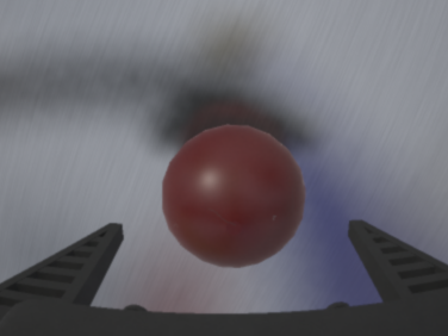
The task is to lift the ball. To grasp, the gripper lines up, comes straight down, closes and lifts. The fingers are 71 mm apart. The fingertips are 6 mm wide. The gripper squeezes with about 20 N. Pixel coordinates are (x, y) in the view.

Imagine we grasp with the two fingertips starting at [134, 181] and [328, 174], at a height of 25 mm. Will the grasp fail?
No.
